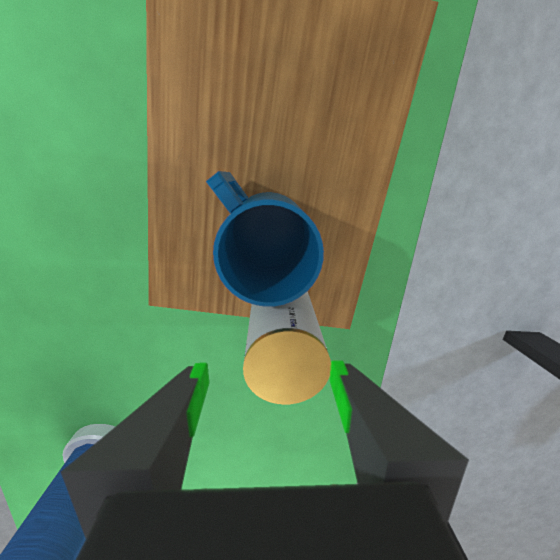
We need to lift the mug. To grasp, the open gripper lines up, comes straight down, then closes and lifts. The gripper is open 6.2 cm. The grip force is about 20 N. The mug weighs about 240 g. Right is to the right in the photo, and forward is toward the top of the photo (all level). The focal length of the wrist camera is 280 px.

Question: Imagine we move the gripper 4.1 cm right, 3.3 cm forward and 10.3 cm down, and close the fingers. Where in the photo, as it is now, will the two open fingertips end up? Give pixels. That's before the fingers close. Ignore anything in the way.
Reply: [281, 255] and [356, 255]

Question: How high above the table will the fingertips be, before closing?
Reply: 7.4 cm

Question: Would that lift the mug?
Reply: Yes.

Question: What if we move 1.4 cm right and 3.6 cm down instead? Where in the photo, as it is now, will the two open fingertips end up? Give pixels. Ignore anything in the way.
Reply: [242, 335] and [340, 333]

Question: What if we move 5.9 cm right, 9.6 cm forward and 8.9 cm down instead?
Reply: [307, 172] and [395, 173]

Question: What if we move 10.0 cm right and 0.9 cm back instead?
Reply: [399, 382] and [512, 380]

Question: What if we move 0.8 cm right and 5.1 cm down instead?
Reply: [235, 323] and [326, 322]

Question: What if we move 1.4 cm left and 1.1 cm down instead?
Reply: [187, 360] and [301, 358]

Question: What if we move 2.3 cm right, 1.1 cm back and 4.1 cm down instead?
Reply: [257, 344] and [349, 343]

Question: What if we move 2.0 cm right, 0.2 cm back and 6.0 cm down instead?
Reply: [254, 319] and [340, 318]
